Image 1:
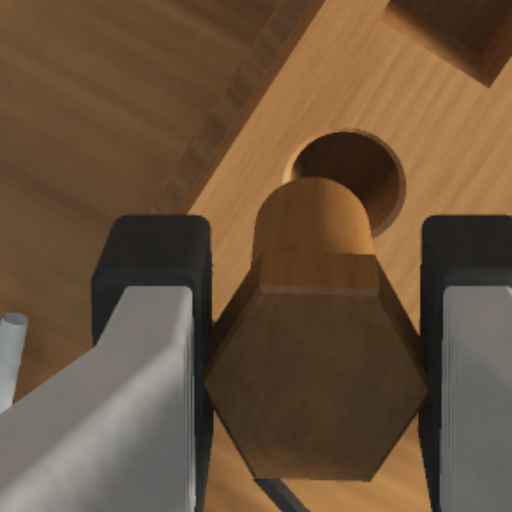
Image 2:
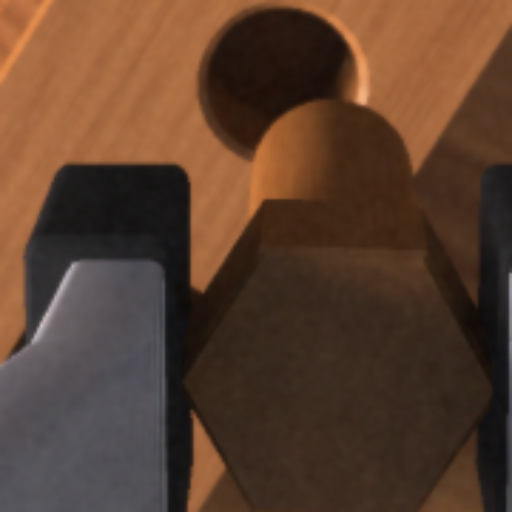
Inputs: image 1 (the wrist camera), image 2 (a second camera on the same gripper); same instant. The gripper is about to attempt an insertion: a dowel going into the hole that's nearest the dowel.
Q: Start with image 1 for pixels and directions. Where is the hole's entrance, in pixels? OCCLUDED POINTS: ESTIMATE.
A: (344, 186)
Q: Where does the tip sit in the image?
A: (312, 232)
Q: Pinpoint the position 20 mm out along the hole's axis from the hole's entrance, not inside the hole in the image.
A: (340, 239)
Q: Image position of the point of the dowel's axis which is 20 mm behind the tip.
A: (313, 293)
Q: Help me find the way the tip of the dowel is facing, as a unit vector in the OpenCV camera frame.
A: [0.00, -0.19, 0.98]
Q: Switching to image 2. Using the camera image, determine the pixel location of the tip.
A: (332, 176)
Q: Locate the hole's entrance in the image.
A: (283, 84)
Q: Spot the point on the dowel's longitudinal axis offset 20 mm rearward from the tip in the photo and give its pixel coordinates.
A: (334, 258)
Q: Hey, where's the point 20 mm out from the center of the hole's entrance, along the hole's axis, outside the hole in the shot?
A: (291, 137)
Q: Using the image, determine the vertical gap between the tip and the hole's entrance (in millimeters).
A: 24.1
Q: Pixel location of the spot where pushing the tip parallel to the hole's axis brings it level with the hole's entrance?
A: (317, 108)
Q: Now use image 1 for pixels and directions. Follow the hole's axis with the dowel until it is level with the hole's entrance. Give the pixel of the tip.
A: (319, 169)
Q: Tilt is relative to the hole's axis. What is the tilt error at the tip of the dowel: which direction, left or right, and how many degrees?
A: Left, 2.8°
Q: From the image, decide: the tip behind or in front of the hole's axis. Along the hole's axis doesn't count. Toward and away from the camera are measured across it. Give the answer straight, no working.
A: in front
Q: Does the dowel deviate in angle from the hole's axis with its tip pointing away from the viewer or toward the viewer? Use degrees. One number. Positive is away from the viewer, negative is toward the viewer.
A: 2.4
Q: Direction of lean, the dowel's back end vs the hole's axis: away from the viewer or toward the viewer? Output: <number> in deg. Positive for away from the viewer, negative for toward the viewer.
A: -2.4
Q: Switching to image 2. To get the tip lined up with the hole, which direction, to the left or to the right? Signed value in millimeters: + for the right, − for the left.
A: -3.4
